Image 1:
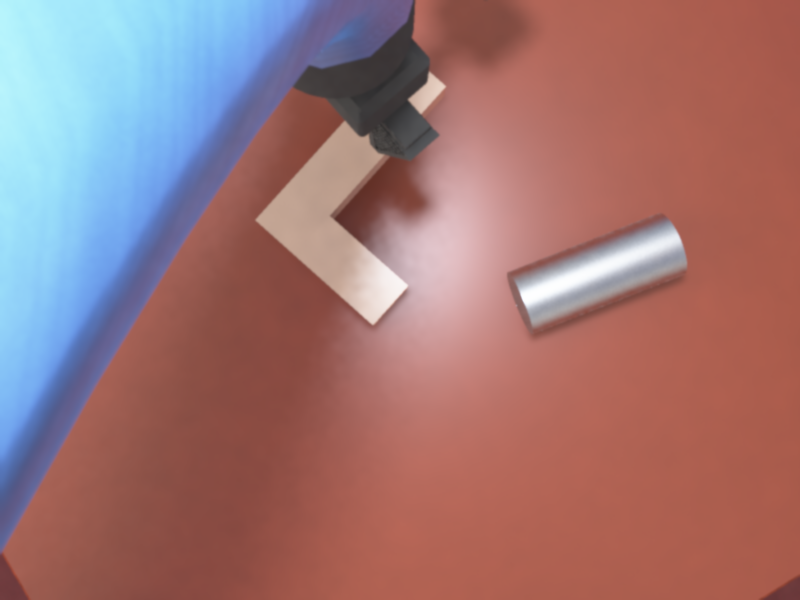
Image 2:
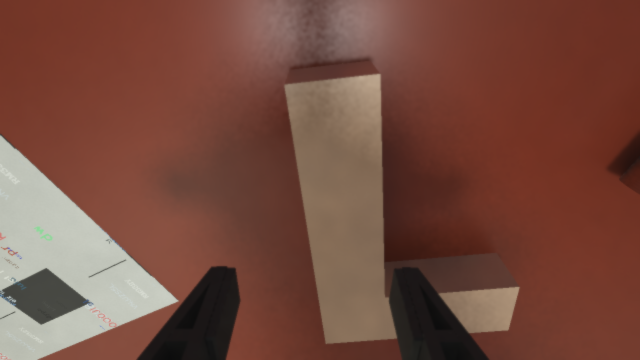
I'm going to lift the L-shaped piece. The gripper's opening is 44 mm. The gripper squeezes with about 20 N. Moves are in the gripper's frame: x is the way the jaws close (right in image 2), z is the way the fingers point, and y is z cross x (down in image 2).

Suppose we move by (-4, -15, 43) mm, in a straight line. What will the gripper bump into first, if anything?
The L-shaped piece

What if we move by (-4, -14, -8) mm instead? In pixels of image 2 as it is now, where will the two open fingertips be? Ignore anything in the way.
(209, 265) and (386, 266)

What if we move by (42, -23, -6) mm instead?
(396, 232) and (578, 233)

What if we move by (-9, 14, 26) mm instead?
(233, 256) and (350, 257)
